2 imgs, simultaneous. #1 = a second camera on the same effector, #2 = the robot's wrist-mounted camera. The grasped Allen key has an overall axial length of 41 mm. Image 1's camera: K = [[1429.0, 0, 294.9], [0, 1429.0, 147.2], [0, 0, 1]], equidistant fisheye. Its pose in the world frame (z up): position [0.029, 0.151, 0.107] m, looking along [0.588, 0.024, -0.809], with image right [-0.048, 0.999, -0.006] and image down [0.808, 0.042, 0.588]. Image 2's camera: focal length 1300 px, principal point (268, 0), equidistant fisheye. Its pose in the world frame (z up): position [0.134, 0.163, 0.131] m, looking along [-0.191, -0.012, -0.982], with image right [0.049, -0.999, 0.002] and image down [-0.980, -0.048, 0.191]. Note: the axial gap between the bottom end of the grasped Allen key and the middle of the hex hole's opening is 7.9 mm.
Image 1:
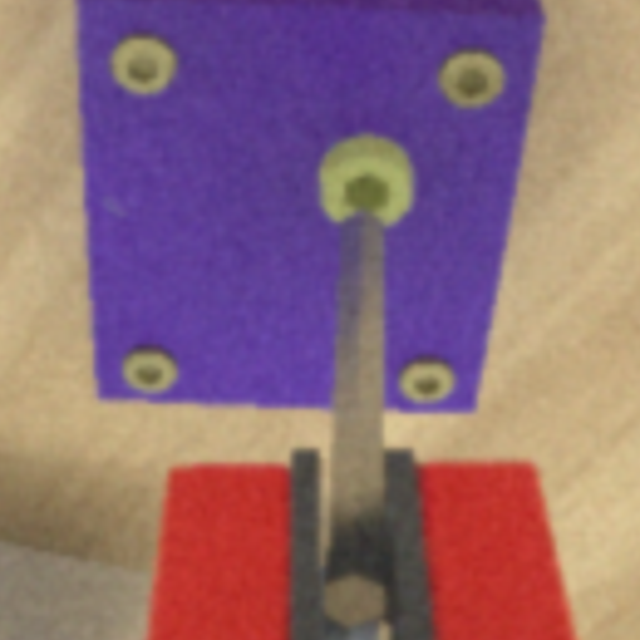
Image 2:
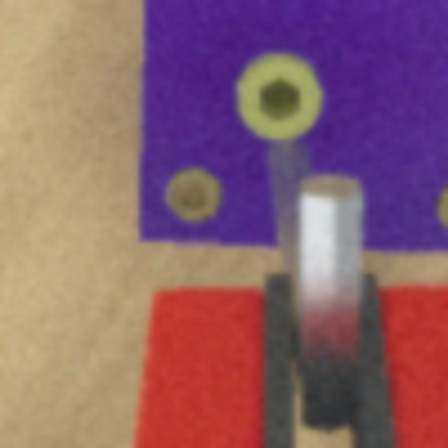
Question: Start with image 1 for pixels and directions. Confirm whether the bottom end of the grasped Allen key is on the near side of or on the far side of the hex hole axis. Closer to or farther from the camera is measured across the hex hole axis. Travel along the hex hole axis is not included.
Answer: Near side
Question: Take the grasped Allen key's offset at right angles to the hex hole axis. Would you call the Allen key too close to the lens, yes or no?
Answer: Yes
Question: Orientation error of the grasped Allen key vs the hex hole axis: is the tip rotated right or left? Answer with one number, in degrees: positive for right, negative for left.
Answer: +2
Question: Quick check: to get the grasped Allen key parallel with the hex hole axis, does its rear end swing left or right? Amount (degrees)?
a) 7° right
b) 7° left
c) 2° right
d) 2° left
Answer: c
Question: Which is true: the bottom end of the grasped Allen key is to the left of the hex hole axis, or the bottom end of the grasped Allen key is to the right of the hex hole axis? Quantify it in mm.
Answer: Left, 0.5 mm
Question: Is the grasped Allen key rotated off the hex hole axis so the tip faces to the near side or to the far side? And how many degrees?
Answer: Far side, 4°
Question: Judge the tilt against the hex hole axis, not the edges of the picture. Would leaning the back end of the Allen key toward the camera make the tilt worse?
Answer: Yes
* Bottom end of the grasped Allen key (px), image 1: (362, 227)
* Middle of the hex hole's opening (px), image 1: (366, 194)
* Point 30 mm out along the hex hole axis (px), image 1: (381, 465)
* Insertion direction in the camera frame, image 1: [0.01, -0.59, 0.81]
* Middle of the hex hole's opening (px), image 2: (279, 100)
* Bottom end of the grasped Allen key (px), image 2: (288, 155)
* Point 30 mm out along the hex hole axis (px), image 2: (284, 211)
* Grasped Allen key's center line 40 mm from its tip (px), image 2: (329, 399)
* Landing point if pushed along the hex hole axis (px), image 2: (287, 129)
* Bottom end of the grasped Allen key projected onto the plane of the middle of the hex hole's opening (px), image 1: (359, 166)
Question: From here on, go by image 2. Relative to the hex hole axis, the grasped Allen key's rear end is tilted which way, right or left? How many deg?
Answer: Right, 2°
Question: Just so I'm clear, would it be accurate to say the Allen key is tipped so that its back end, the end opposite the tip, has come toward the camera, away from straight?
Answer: No
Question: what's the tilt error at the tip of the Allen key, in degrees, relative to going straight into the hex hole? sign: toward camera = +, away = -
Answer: +4°
